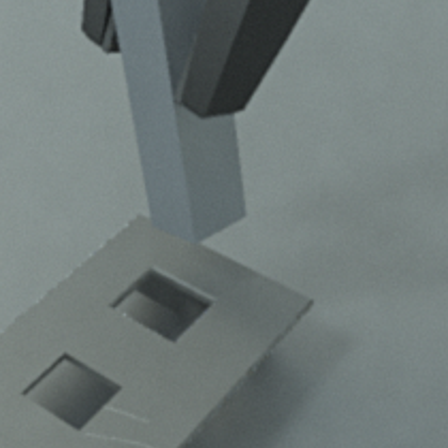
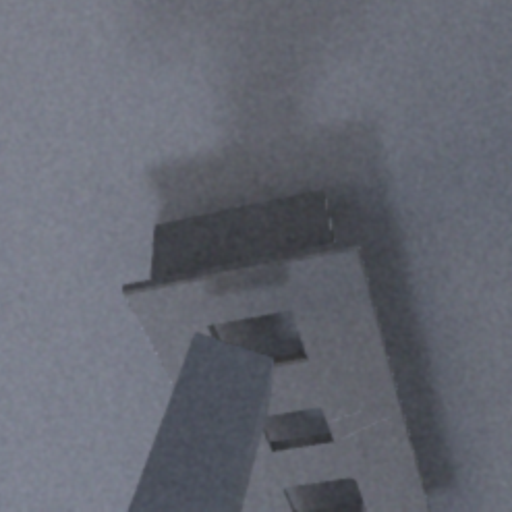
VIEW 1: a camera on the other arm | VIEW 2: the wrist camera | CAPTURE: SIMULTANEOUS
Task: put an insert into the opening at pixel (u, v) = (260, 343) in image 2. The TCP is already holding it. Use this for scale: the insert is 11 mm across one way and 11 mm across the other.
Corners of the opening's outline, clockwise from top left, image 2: (210, 326), (290, 312), (307, 360), (232, 373)
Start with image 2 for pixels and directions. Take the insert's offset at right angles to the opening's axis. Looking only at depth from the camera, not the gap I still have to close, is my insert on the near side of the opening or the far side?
It's on the near side.
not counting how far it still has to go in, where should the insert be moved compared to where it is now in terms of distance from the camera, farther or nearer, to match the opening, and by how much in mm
farther, 10.2 mm
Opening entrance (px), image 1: (163, 302)
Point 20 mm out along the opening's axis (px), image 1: (179, 211)
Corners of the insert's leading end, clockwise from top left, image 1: (152, 227), (201, 200), (246, 217), (195, 245)
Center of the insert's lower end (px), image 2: (233, 365)
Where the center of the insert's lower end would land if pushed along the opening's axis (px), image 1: (189, 265)
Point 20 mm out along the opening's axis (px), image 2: (270, 482)
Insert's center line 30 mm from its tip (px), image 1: (172, 50)
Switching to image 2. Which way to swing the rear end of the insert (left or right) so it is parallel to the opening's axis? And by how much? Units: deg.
Right, 19.4 deg
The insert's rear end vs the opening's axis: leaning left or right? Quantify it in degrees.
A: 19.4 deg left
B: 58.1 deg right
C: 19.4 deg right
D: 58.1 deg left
A
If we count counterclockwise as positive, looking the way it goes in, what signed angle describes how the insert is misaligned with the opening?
-16.5°
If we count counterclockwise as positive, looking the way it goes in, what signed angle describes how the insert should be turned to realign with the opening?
16.5°
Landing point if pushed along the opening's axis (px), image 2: (231, 302)
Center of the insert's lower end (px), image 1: (198, 222)
